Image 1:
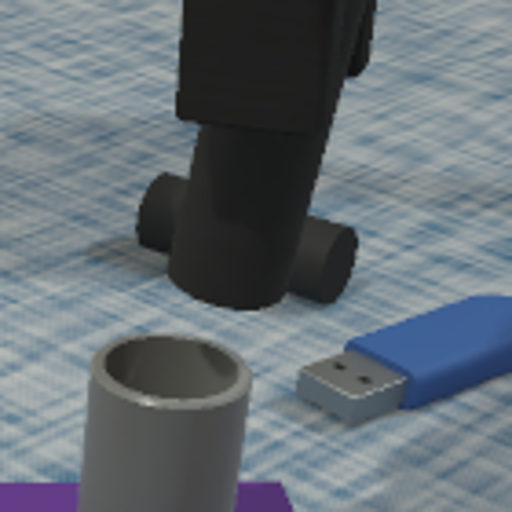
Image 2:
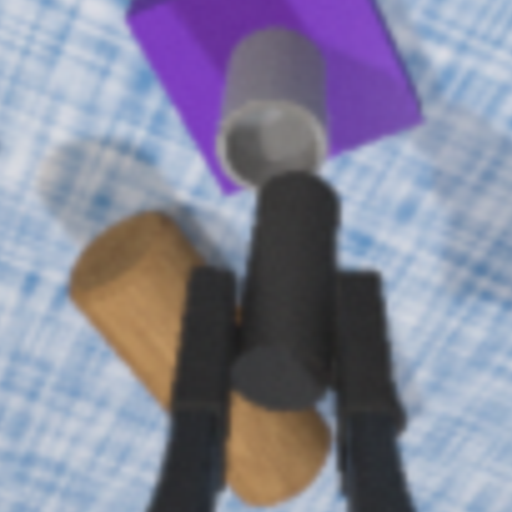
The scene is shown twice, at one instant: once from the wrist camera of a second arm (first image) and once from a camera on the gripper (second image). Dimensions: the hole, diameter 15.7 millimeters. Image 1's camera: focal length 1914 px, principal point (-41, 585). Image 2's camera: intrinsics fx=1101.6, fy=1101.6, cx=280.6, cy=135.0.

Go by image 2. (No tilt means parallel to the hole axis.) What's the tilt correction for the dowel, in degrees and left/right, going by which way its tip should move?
3° left
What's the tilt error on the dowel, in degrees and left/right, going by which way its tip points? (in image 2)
3° right
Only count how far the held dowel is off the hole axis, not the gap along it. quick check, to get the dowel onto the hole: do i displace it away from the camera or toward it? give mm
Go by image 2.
toward the camera, 3.9 mm
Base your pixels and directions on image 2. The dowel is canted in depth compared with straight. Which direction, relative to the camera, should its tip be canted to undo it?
Away from the camera
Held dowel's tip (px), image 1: (226, 278)
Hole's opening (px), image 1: (171, 367)
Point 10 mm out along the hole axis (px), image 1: (180, 287)
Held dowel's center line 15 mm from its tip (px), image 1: (256, 158)
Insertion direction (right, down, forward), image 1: [-0.04, 0.83, 0.56]
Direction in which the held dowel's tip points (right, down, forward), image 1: [-0.13, 0.77, 0.62]
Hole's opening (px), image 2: (271, 149)
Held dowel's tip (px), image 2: (298, 204)
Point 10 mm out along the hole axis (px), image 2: (269, 182)
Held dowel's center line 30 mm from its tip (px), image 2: (283, 345)
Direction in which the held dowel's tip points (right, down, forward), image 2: [0.08, -0.60, 0.79]
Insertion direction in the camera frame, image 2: [0.03, -0.51, 0.86]
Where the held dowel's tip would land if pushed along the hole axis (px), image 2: (299, 171)
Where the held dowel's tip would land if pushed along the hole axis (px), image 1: (216, 357)
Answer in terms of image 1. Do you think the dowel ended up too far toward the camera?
No
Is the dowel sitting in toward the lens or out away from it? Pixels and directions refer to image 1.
out
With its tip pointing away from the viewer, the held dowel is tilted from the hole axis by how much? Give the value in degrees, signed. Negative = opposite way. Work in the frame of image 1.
+4
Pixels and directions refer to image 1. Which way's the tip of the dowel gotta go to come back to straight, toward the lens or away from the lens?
Toward
